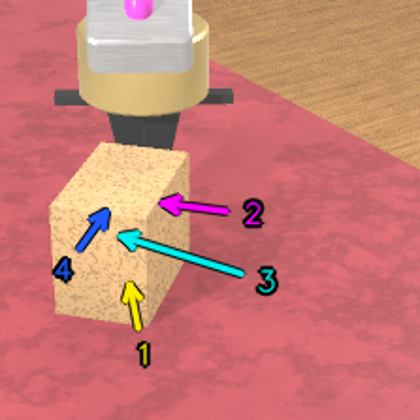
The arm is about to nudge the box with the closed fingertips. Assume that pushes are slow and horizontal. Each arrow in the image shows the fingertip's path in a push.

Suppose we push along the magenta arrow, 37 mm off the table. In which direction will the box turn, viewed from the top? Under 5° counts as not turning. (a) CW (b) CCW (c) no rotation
b
